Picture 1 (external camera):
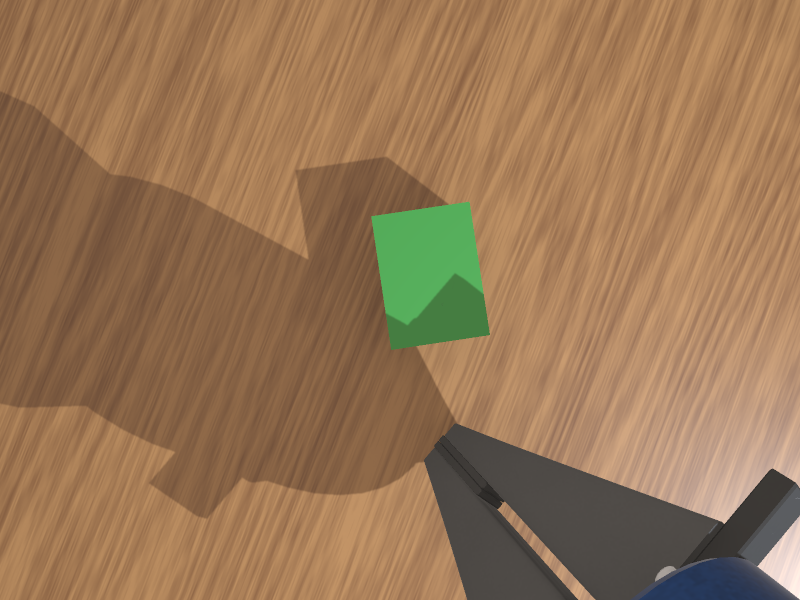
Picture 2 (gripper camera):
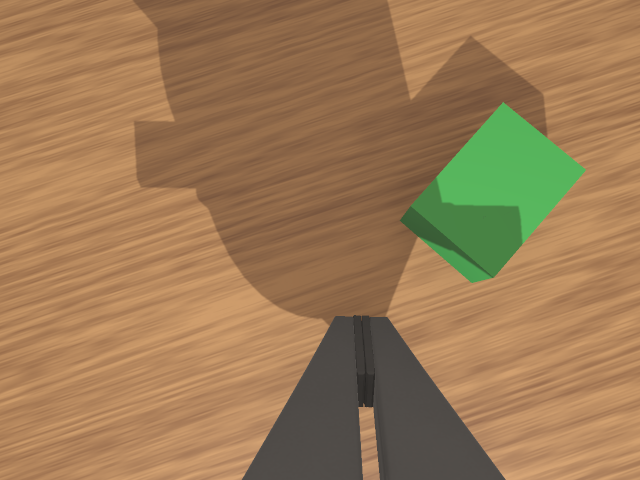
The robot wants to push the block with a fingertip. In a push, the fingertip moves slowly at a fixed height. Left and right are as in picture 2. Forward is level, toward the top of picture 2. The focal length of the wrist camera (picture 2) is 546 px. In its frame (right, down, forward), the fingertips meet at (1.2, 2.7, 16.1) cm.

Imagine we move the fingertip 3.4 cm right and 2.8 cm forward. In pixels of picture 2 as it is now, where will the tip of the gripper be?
(472, 237)

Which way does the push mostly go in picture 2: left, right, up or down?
right

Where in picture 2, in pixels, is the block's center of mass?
(486, 196)

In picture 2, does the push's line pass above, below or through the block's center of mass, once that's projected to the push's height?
Below it

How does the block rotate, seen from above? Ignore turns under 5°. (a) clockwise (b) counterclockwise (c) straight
b

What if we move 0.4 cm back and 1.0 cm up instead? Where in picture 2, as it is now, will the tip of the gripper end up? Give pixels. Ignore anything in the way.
(362, 344)
